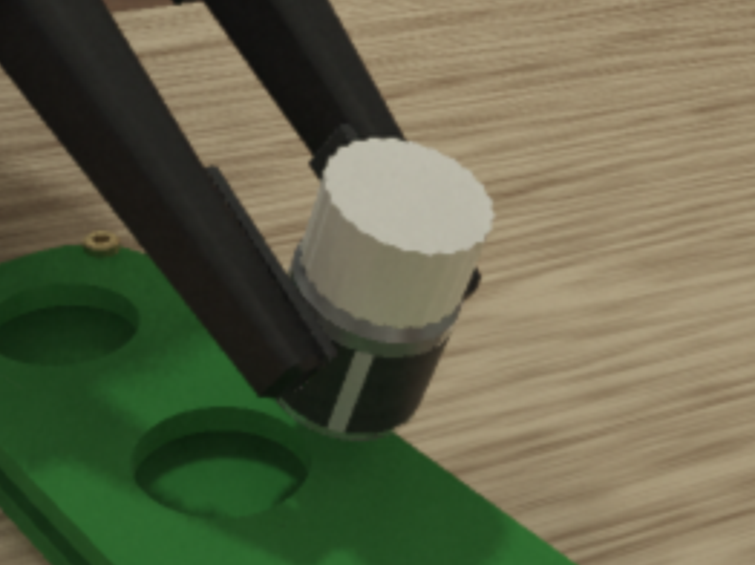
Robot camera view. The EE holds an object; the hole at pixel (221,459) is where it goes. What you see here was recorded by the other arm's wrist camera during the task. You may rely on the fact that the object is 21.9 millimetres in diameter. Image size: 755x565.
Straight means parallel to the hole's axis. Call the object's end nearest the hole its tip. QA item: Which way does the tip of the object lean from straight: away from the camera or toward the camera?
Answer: The tip leans 13° away from the camera.
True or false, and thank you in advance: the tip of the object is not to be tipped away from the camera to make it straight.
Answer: True
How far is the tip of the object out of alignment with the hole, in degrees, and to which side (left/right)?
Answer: 12 degrees, left
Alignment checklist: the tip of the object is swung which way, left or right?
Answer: left
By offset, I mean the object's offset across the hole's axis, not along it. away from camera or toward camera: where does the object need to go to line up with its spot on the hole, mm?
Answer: toward camera, 4.1 mm
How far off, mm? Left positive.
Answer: -15.4 mm
